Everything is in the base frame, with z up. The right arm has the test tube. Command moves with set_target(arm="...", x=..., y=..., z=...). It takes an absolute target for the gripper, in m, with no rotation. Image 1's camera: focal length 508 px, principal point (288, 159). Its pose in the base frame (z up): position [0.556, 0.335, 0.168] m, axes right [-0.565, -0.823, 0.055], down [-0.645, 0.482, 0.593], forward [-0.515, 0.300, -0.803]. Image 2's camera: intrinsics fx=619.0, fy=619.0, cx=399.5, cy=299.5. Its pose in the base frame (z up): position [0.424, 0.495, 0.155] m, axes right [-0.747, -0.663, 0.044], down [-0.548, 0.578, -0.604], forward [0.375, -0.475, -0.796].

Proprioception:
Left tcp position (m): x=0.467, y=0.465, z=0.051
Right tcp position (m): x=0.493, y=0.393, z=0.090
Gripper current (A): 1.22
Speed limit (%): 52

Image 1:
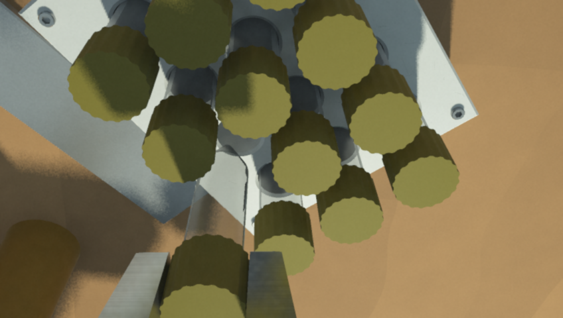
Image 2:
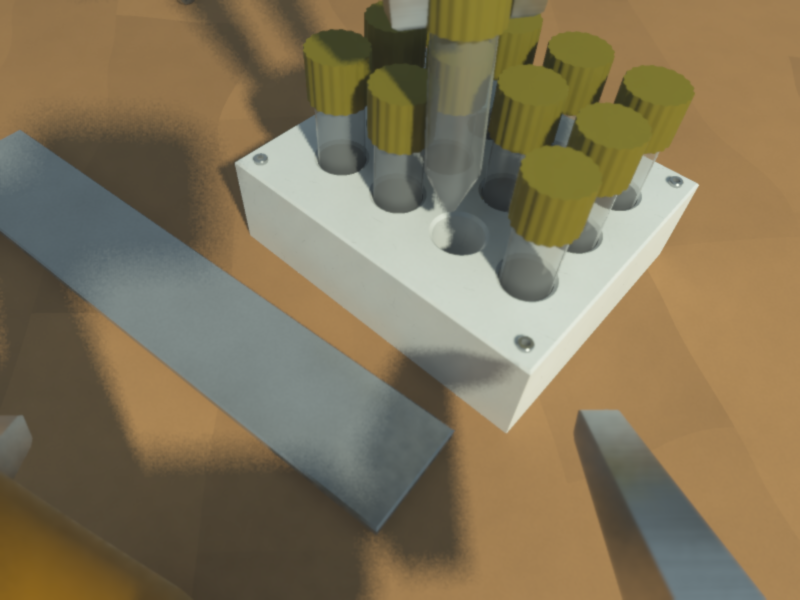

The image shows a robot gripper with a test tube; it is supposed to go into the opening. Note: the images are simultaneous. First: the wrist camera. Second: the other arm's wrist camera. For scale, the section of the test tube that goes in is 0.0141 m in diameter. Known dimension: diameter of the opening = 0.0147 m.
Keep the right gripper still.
set_target(arm="right", x=0.493, y=0.393, z=0.090)

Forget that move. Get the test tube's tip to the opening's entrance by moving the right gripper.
set_target(arm="right", x=0.490, y=0.391, z=0.081)
